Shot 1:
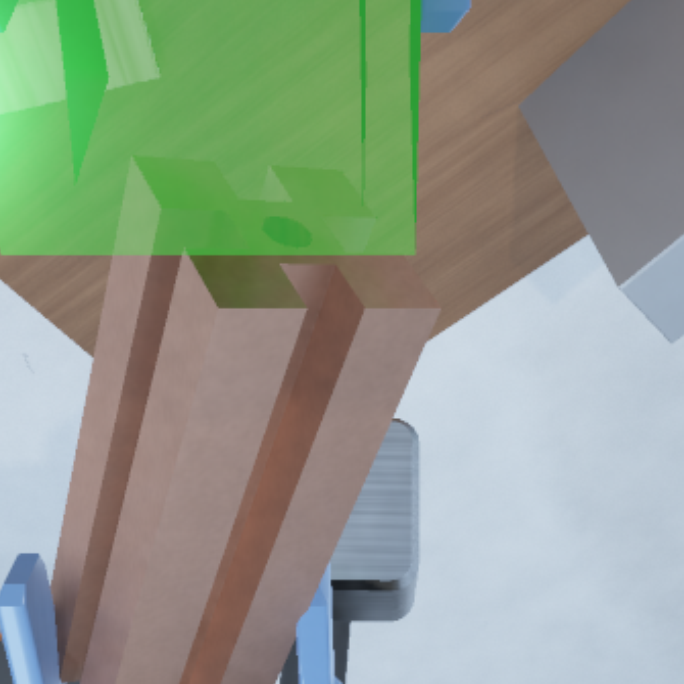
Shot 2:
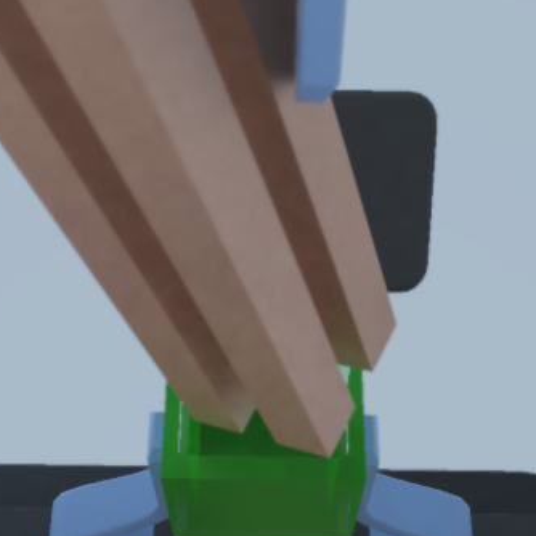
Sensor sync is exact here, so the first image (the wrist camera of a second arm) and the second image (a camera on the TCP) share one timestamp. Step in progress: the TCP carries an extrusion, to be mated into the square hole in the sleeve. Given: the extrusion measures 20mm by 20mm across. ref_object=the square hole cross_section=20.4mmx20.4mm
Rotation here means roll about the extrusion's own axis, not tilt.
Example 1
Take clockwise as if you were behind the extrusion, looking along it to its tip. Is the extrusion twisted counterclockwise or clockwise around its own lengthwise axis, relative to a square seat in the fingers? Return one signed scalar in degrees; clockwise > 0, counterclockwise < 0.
+27
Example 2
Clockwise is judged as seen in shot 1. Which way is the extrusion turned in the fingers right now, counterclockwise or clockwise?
counterclockwise
